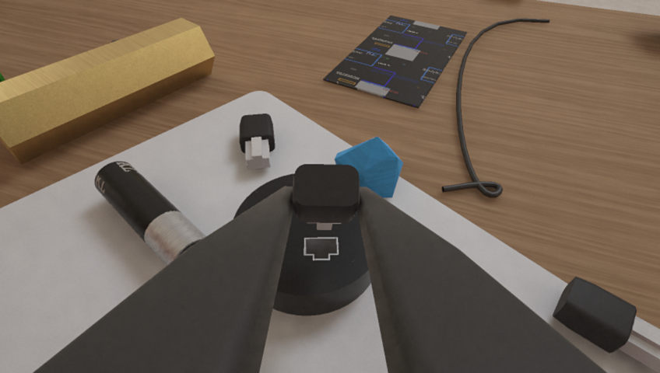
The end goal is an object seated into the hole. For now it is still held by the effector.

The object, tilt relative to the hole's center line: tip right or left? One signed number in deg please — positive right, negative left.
-0.8

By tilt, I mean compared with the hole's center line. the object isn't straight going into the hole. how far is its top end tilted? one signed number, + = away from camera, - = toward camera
-26.7°

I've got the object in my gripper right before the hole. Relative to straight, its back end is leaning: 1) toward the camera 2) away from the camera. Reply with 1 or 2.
1

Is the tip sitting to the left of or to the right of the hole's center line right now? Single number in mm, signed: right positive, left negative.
1.1

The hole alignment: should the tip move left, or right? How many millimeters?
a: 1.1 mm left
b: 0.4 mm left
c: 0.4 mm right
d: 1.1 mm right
a
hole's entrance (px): (321, 246)
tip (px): (324, 214)
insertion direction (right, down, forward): [-0.02, 0.69, 0.72]
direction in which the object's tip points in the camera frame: [-0.03, 0.29, 0.96]
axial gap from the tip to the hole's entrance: 18.2 mm
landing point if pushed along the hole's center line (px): (324, 244)
